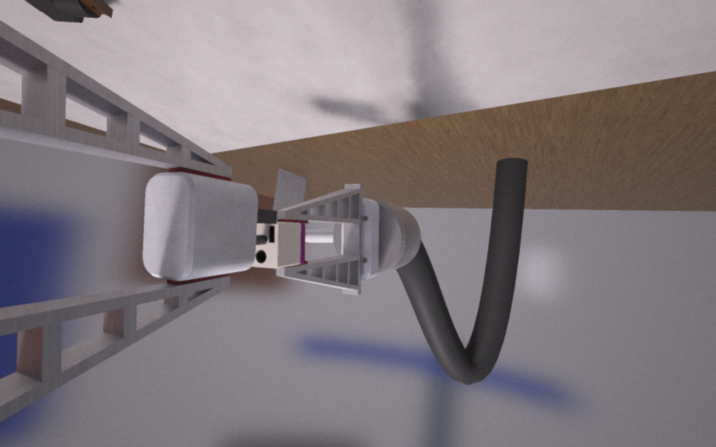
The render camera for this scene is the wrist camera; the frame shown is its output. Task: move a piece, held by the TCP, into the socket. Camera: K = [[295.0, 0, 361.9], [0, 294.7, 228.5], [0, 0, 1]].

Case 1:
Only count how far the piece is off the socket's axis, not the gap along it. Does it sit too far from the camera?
No.
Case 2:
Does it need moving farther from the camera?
Yes.
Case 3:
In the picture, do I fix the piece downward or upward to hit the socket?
Fix it downward in the picture.
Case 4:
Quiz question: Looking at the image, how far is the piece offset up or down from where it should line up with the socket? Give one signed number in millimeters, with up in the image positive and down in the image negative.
+8.2 mm
